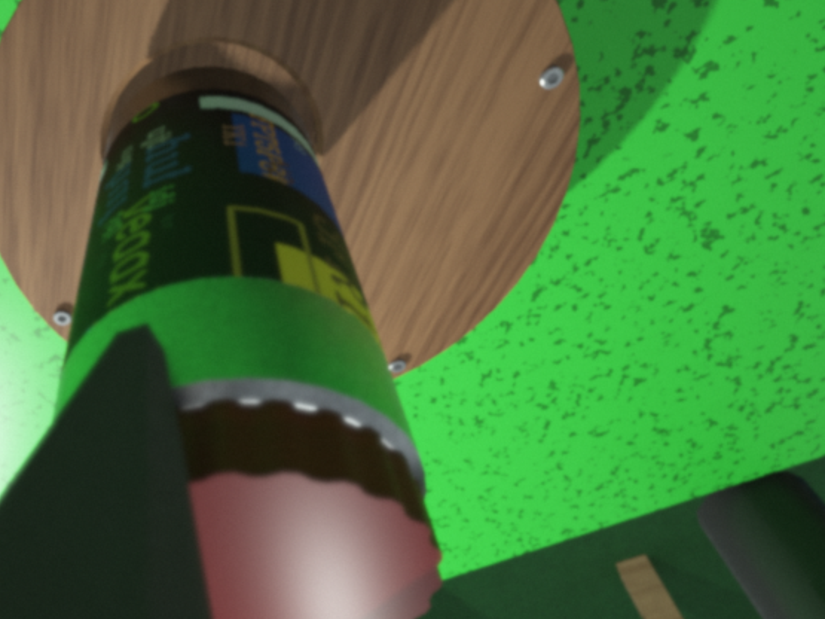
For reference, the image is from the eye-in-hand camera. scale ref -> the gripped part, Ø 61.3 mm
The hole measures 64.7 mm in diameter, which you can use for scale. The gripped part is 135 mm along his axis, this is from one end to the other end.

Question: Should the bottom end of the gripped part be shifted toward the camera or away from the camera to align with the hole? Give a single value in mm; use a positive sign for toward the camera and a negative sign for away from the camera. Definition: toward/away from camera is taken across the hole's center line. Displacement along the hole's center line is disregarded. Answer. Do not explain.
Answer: 0.3

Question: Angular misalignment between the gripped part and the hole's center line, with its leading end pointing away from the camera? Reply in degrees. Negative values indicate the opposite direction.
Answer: 0
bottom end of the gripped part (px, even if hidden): (209,169)
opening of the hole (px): (212,154)
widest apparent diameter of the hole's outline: 210 px
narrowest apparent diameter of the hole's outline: 198 px
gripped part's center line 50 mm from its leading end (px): (216,264)
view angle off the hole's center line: 25°
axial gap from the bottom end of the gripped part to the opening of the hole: 9.5 mm
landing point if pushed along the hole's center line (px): (208,155)
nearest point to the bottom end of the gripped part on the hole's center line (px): (214,168)
